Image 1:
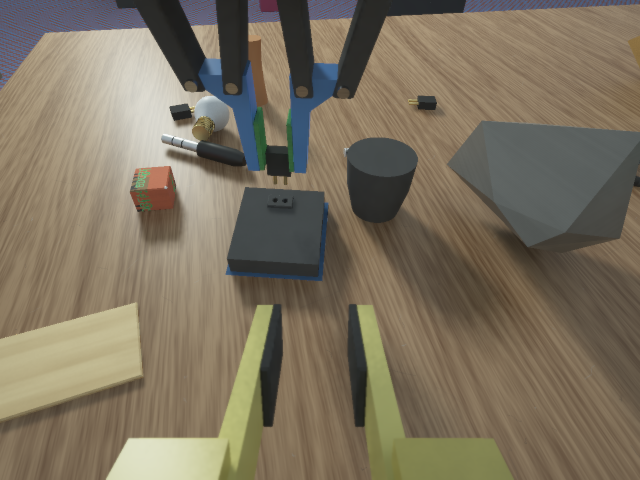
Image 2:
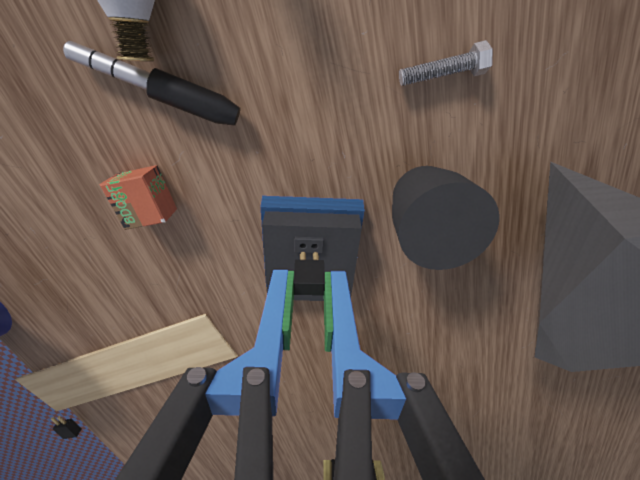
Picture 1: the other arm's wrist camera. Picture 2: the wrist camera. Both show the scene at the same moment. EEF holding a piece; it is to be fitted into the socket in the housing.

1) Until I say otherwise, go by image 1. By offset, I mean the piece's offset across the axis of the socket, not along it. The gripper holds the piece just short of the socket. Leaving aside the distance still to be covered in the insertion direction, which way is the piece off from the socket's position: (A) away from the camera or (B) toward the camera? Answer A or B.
A
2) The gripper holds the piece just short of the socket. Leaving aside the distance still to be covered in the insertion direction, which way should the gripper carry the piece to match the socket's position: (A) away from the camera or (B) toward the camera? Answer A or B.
B
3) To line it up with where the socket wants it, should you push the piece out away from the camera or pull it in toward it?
Pull in
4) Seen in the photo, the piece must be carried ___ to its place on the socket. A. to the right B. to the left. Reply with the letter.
B
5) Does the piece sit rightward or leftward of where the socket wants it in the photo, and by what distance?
Rightward, 1.0 mm
